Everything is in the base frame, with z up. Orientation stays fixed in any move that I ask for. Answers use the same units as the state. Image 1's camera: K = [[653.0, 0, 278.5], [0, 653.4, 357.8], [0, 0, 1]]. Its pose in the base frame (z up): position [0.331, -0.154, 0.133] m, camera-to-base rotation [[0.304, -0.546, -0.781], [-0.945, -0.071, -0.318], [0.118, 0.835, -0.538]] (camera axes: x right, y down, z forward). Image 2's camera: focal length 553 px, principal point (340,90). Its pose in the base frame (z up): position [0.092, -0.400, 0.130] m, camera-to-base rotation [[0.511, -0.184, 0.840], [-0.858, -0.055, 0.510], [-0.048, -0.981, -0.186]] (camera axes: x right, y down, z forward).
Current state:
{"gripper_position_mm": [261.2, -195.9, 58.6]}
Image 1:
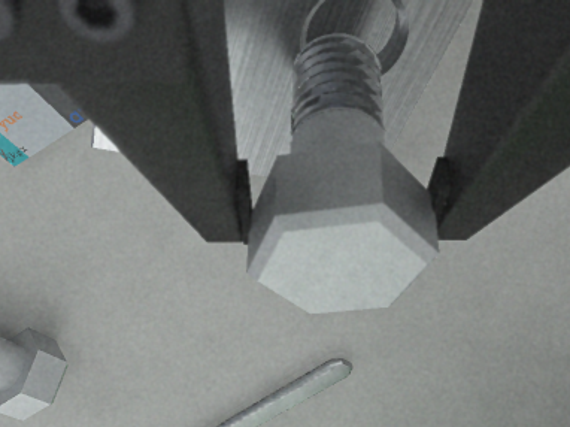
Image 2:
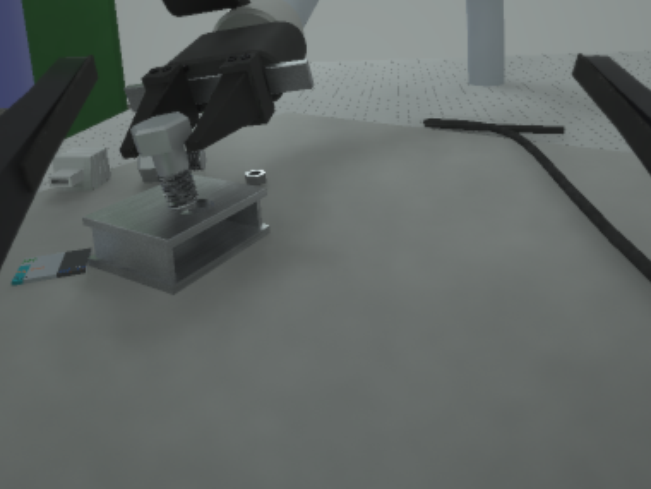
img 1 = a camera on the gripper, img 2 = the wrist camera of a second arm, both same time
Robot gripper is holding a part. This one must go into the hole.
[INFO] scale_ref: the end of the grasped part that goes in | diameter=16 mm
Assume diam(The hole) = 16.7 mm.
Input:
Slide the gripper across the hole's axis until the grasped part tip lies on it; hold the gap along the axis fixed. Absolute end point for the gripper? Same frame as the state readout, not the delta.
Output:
[265.8, -198.2, 58.6]
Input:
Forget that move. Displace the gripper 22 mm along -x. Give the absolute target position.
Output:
[239.2, -195.9, 58.6]
